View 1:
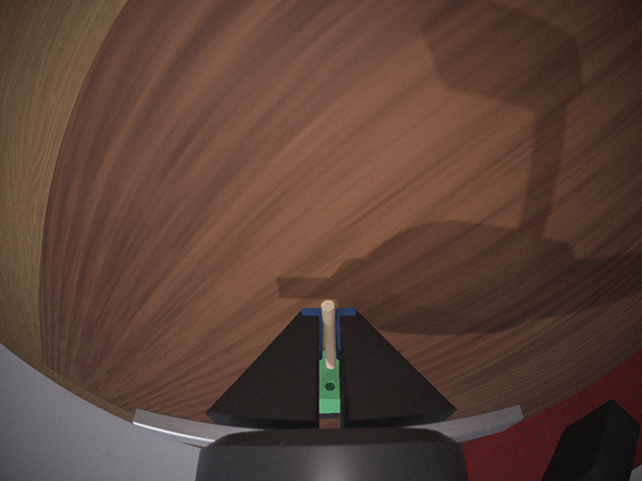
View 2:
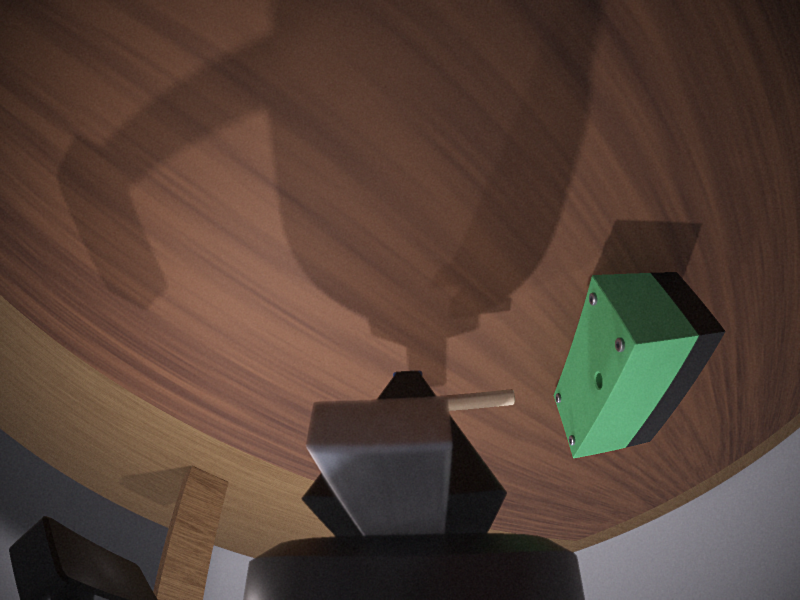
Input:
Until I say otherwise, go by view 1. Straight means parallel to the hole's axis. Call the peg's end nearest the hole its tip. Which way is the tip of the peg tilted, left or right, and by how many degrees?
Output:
Right, 3 degrees

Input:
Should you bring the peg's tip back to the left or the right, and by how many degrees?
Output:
The left, 3°

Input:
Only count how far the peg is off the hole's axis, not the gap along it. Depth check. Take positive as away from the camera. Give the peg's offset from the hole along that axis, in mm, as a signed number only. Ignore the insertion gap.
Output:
-2

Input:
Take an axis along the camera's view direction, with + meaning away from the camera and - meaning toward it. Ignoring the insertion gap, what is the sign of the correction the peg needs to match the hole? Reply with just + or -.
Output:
+
